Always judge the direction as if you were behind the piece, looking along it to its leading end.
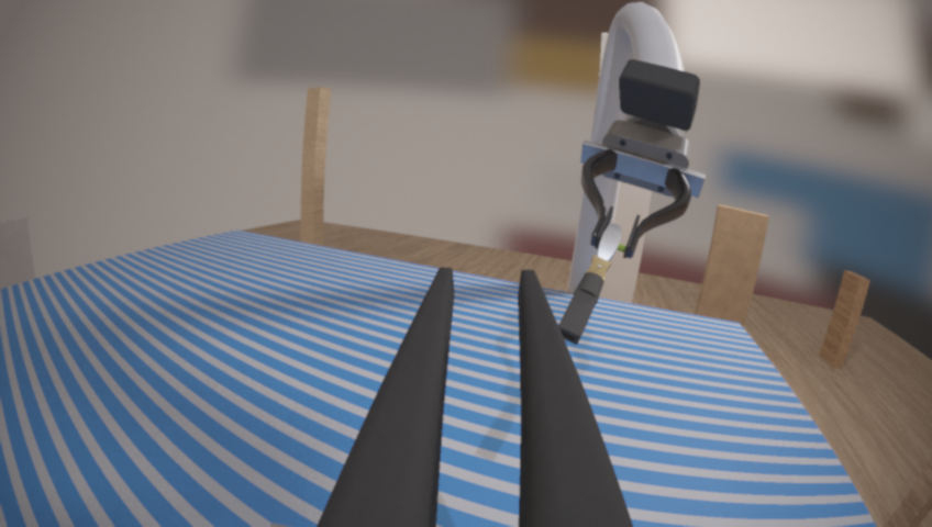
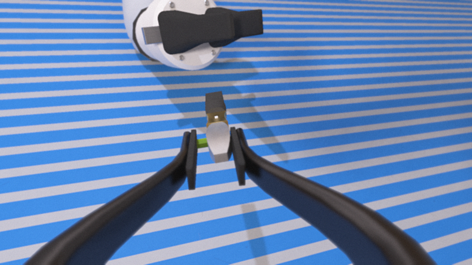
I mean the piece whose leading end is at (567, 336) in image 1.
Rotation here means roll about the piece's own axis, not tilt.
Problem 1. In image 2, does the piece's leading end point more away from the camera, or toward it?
away
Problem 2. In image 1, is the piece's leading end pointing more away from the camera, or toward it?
toward
